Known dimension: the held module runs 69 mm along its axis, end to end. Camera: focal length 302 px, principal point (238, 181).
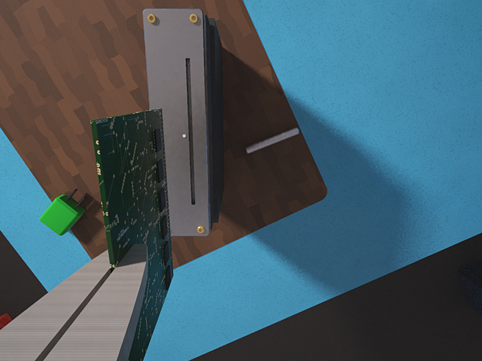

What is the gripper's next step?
Move the held module 6.9 mm to the right and 28.1 mm toward the top of the picture. Then slide it straight in.

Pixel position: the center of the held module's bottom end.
(166, 198)

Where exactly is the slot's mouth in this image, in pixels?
(190, 135)

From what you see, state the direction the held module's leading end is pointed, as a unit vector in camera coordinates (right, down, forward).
[0.00, -0.28, 0.96]

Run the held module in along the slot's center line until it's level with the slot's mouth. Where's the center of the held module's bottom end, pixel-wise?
(181, 178)
